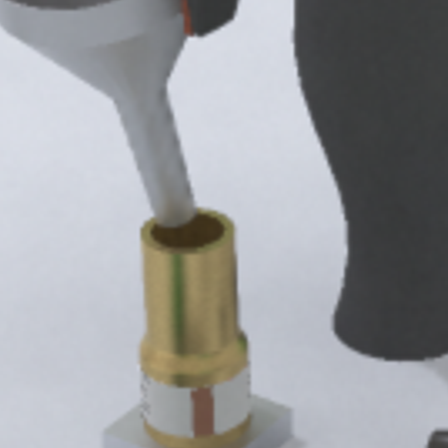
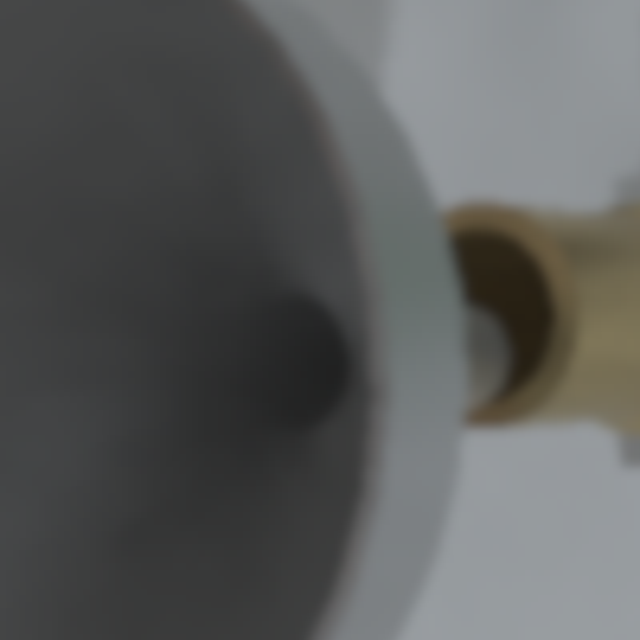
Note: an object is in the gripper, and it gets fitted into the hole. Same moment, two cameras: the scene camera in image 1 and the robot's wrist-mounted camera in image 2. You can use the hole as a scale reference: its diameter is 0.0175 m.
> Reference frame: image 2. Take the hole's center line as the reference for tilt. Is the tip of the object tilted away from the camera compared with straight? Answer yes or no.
yes
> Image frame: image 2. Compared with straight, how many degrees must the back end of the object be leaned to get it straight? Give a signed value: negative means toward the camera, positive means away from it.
+14°
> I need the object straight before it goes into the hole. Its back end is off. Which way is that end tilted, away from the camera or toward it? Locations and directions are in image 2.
Toward the camera.
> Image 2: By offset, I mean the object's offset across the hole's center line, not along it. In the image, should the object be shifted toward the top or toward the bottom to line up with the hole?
Toward the top
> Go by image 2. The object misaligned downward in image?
Yes
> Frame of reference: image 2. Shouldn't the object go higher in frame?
Yes
